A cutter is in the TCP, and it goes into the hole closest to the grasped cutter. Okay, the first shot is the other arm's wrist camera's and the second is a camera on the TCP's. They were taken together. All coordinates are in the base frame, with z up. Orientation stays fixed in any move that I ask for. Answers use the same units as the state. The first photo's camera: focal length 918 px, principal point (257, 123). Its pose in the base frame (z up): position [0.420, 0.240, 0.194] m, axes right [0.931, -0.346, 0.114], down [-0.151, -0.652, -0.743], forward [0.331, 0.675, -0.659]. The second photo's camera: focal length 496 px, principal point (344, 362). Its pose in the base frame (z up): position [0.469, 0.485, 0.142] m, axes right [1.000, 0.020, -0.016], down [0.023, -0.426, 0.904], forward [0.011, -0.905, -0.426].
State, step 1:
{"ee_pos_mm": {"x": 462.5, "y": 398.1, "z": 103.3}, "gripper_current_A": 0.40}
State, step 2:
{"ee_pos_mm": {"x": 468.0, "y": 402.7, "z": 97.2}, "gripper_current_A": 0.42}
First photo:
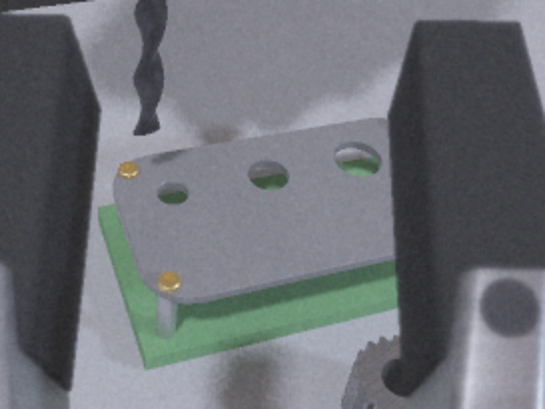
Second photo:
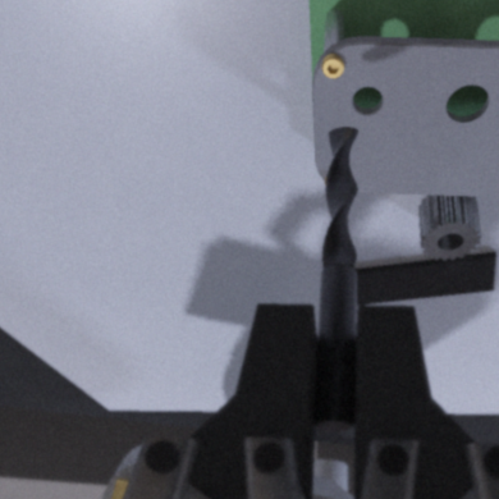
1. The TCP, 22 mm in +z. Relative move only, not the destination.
{"x": 0.0, "y": 0.0, "z": 22.0}
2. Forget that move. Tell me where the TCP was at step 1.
{"x": 462.5, "y": 398.1, "z": 103.3}
